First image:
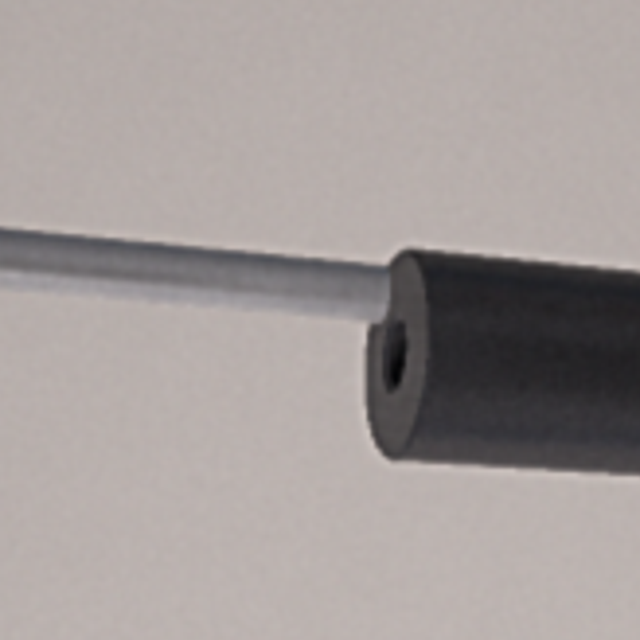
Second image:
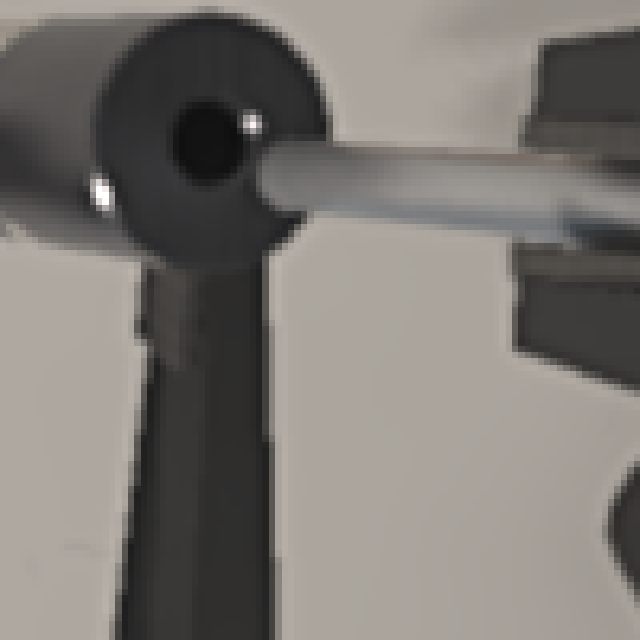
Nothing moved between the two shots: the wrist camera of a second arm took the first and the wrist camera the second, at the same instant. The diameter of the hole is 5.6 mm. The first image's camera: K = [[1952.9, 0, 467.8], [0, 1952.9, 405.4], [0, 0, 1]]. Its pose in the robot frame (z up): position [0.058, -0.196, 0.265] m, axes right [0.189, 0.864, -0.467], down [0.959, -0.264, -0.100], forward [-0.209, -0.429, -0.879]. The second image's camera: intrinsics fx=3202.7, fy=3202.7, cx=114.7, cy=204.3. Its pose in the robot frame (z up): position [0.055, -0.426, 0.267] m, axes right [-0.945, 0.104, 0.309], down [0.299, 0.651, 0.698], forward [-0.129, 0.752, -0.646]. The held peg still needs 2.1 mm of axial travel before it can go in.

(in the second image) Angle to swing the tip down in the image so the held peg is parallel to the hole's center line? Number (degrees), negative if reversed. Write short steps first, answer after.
Tip at [291, 174]
30 mm back along its center line: [488, 192]
If it were straight, that would be at [488, 192]
The difference has a component of 0.0 px down in the image
At about 17.44 px/mm, that's 0.0 / 17.44 = 0.0 mm
Its rear end leans asin(0.0 / 30) = 0° that way
So: 0
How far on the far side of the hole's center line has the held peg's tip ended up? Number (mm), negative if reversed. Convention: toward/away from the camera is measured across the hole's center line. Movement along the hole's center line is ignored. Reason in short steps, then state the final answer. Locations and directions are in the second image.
The second image: tip at [291, 174], hole at [214, 142]
The first image: tip at [381, 294], hole at [394, 354]
Let g be the gap along the axis, d the offset away from the second image's camera, and s the offset downward in the second image
s ≈ 1.7 mm
In the second image it looks 5.2 mm out along the axis: 0.35 g + 0.93 d - 0.01 s = 5.2
In the first image it looks 1.4 mm out along the axis: 0.95 g - 0.02 d - 0.3 s = 1.4
Solving: g = 2.1 mm, d = 4.8 mm
So: 4.8
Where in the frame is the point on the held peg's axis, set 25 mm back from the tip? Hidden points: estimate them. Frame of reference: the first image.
[64, 264]
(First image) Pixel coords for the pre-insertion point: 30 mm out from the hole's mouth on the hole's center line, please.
[18, 323]
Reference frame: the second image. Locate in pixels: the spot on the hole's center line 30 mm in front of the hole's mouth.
[399, 155]
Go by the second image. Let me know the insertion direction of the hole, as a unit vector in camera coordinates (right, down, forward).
[-0.32, -0.04, 0.94]
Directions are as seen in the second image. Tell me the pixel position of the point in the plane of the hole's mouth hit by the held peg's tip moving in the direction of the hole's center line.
[279, 173]
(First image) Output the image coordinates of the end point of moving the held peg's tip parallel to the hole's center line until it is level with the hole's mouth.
[406, 296]
